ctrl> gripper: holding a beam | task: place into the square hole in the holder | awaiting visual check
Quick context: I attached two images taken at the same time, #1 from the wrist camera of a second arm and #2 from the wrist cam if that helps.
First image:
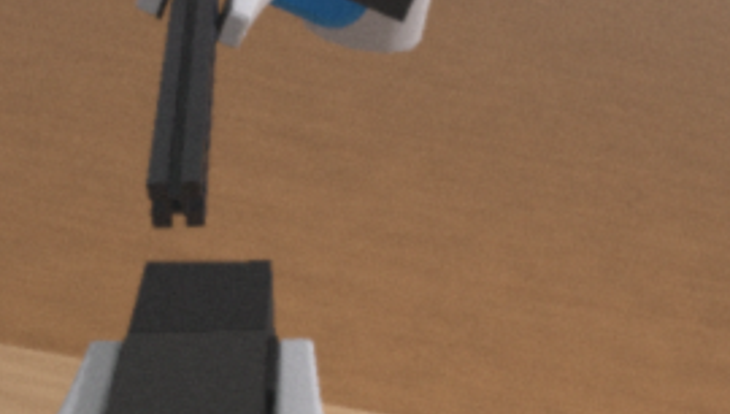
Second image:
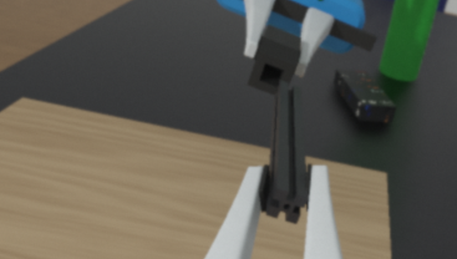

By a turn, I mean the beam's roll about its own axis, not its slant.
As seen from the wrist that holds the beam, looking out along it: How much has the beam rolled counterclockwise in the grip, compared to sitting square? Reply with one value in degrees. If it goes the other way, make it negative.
-25
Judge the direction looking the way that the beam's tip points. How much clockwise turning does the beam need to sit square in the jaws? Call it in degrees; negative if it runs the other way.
-25
